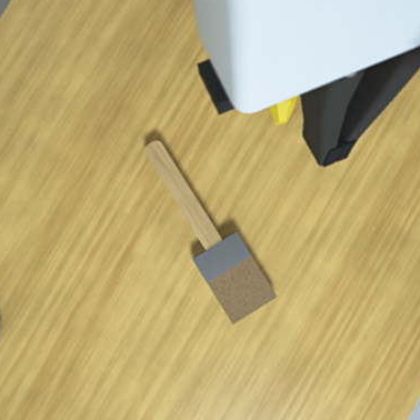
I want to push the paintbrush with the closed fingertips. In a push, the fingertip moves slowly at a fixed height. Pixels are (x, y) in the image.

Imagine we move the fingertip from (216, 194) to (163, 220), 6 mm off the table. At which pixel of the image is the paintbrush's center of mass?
(213, 244)

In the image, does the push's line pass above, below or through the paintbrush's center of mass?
Above it

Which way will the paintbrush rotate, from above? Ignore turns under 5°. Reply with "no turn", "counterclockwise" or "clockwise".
counterclockwise
